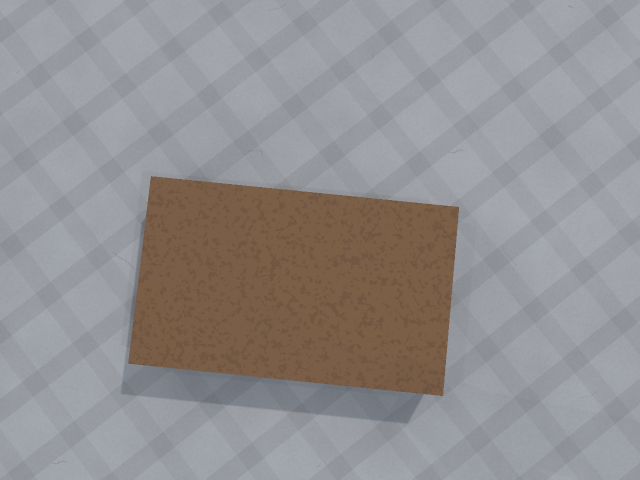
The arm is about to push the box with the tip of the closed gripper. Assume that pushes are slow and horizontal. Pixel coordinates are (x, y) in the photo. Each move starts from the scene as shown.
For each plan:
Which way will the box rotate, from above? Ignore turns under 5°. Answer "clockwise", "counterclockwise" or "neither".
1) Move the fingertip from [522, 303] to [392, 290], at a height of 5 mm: neither
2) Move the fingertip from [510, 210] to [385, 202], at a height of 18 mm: counterclockwise
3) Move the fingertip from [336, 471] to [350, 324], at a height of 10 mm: counterclockwise
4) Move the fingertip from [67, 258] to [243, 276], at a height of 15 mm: neither
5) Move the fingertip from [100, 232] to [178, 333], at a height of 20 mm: counterclockwise
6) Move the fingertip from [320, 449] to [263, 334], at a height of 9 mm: clockwise
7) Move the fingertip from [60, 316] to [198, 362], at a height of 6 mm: counterclockwise
